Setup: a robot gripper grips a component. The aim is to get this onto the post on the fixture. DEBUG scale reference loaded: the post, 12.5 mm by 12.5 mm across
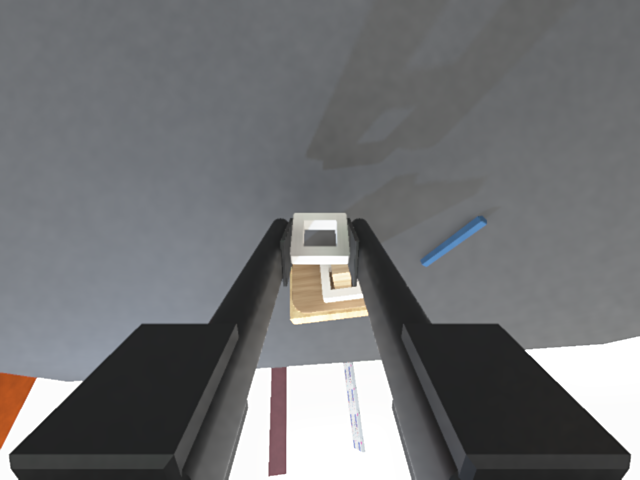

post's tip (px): (340, 265)
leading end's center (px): (319, 241)
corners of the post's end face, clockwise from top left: (330, 258), (347, 256), (350, 272), (332, 274)
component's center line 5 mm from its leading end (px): (319, 236)
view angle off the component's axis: 38 deg
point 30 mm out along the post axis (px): (337, 241)
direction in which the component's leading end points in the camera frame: [0.00, 0.62, 0.79]
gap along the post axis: 33.9 mm
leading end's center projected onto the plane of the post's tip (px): (326, 268)
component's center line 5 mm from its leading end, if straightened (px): (318, 236)
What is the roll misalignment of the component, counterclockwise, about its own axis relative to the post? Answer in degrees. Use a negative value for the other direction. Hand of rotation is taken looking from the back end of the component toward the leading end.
-4
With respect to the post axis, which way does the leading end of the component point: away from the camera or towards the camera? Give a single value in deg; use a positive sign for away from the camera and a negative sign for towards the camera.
-3
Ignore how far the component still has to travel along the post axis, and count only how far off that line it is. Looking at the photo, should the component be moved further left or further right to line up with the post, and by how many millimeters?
Further right, 9.9 mm
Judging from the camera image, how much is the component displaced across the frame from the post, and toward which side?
9.9 mm toward the left
